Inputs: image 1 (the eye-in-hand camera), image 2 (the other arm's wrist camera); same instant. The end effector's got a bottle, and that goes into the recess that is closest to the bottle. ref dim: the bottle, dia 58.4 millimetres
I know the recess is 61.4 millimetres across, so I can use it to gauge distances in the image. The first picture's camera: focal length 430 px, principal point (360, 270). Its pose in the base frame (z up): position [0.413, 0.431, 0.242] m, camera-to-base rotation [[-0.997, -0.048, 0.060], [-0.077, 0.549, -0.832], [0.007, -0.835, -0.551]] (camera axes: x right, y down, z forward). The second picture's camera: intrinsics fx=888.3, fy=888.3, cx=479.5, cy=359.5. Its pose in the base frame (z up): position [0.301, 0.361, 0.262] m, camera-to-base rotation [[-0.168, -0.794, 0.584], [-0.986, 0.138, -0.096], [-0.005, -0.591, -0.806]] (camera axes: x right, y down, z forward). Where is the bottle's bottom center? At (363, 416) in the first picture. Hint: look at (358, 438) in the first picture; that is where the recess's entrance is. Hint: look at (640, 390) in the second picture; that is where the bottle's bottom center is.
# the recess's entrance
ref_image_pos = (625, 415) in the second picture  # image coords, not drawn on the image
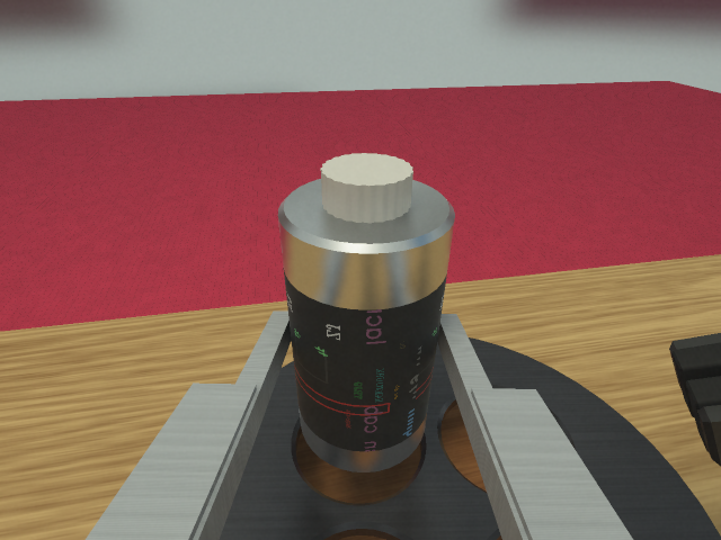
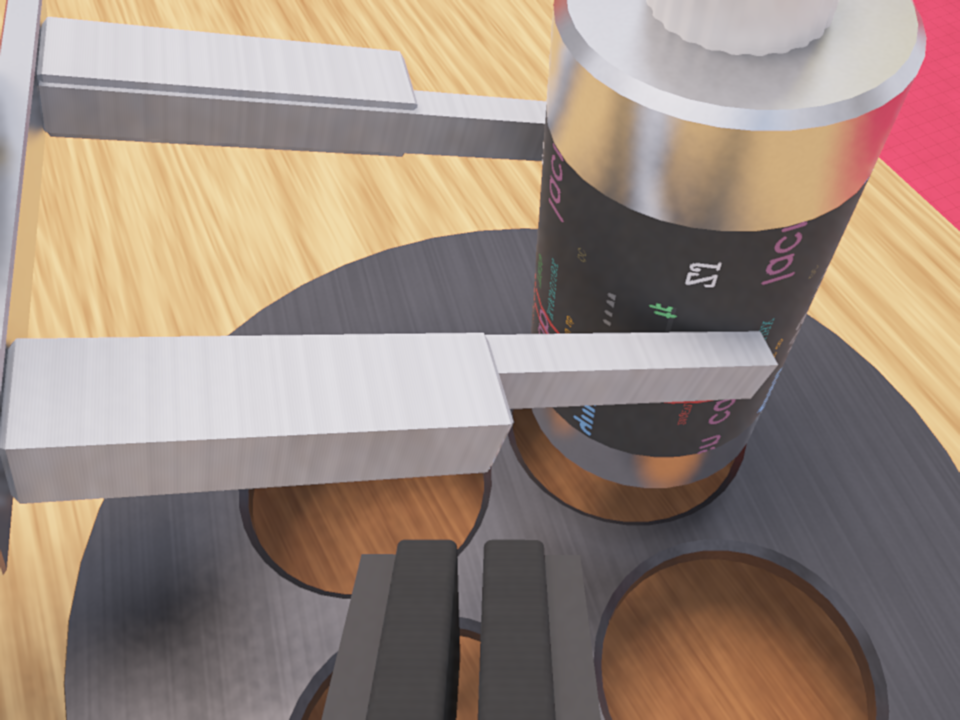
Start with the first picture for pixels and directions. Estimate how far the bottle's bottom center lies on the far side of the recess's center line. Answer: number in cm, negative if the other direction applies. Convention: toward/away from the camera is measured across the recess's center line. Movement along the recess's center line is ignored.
0.17
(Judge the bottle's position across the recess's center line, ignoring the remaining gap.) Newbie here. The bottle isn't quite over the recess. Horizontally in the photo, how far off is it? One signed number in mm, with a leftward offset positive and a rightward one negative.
-1.9 mm
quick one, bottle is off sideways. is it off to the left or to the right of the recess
to the right
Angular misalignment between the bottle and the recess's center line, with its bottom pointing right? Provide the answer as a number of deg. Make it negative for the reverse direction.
0.0
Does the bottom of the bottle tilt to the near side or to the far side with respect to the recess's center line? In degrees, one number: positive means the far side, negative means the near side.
0.0
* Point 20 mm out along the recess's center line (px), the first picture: (358, 411)
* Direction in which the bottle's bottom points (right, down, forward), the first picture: [-0.01, 0.83, 0.55]
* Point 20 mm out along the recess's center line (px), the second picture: (635, 372)
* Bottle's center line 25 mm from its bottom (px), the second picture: (655, 331)
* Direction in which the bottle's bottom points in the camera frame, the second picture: [0.00, 0.59, 0.81]
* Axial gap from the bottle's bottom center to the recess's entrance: 1.40 cm
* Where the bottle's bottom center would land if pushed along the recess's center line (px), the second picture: (633, 420)
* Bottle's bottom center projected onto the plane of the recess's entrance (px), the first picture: (362, 435)
